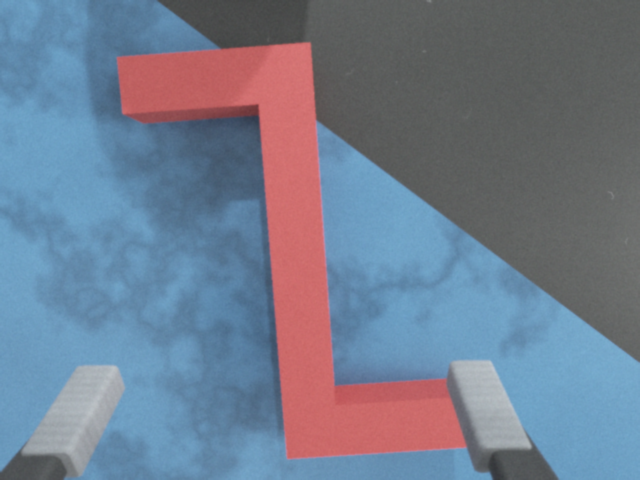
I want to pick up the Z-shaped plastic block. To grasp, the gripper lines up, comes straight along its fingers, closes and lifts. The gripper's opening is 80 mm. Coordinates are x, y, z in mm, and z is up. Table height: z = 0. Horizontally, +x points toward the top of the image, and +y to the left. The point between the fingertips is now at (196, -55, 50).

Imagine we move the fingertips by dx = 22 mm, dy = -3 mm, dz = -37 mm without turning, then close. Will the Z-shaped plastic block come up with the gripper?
Yes.

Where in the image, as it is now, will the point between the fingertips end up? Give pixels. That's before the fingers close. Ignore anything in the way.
(304, 265)

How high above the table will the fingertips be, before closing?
13 mm

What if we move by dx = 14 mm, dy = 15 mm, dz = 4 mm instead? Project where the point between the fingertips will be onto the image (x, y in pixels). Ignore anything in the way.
(219, 322)
